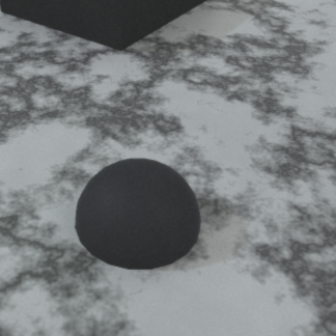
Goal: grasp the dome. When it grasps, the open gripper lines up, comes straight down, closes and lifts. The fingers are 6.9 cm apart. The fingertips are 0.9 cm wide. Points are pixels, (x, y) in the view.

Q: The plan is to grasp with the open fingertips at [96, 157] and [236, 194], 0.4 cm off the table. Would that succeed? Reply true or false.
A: false
